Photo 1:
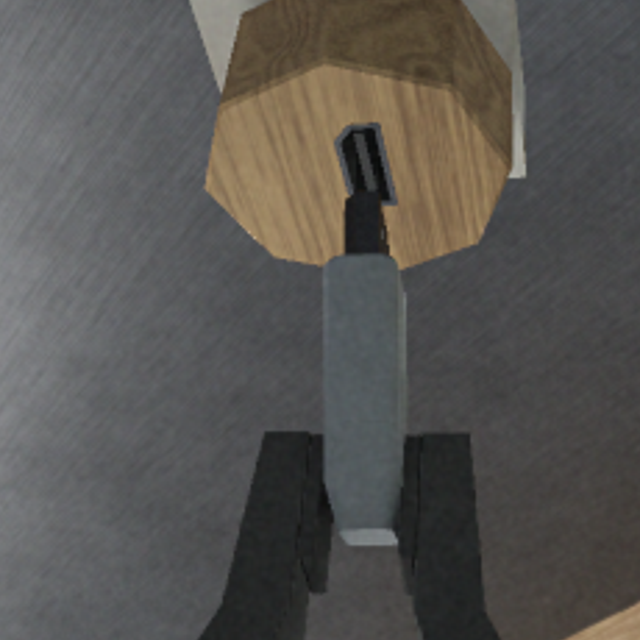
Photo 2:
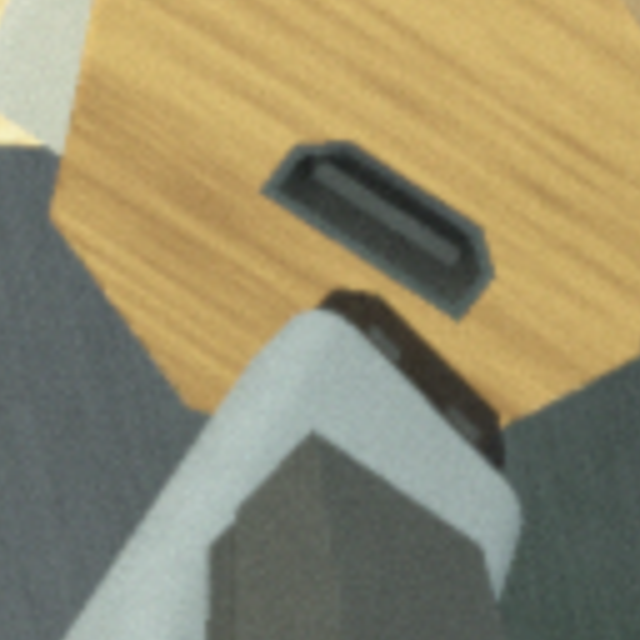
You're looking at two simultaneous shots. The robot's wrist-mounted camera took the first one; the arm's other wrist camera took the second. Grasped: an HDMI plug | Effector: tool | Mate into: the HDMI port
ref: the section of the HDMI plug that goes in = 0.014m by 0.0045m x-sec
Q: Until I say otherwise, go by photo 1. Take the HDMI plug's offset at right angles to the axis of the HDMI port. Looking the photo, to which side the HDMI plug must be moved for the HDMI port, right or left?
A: Left
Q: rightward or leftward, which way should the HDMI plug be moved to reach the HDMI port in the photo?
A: leftward
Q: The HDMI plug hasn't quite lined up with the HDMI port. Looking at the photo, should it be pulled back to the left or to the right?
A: It should be pulled back to the left.
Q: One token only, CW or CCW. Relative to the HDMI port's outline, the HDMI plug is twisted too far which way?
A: CW
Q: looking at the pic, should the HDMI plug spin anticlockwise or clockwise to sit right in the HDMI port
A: anticlockwise
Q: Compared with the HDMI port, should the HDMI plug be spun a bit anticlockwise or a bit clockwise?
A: anticlockwise
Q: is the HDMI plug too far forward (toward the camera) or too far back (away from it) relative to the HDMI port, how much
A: too far forward, 3.4 mm
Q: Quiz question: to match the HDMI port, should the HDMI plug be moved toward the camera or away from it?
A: Away from it
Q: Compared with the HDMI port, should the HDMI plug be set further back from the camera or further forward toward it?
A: Further back
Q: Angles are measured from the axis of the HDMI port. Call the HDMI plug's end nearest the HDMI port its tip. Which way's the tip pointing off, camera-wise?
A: Toward the camera.
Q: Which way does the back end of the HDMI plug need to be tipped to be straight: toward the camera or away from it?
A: The back end needs to be tipped toward the camera.
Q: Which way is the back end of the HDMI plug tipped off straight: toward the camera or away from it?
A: The back end is tipped away from the camera.
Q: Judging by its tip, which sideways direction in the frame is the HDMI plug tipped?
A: Left
